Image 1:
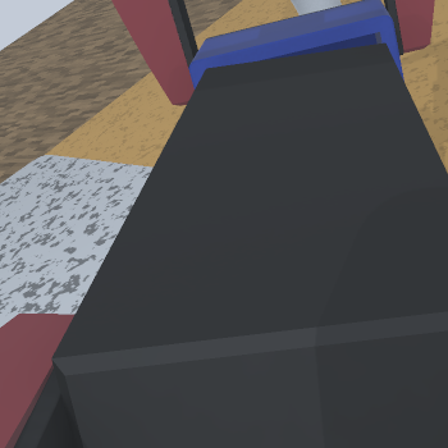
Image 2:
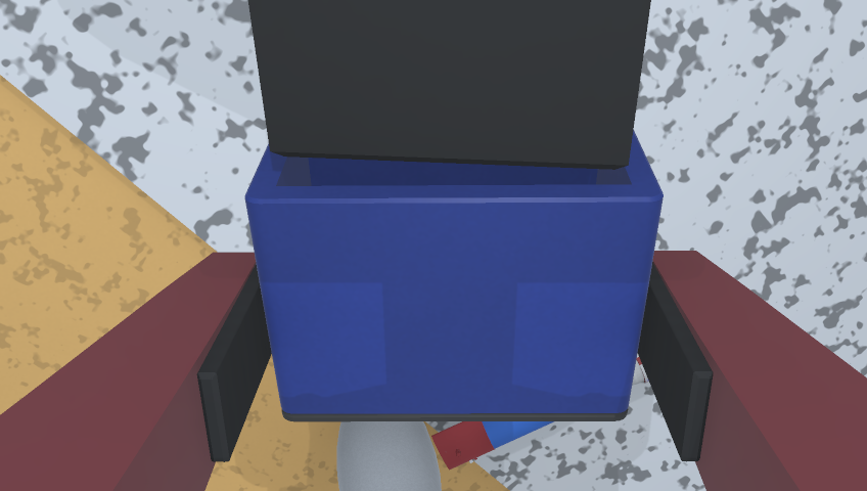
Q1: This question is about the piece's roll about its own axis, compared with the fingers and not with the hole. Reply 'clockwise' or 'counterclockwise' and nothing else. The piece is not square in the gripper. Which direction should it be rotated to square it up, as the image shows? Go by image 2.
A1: clockwise
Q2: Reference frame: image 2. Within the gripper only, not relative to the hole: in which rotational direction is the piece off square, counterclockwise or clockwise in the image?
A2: Counterclockwise
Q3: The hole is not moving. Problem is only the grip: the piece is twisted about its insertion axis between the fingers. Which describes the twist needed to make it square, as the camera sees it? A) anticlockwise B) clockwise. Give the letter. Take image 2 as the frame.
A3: B
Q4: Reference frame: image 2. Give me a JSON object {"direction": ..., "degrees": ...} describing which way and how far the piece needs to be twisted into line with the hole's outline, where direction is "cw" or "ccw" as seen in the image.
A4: {"direction": "ccw", "degrees": 5.2}
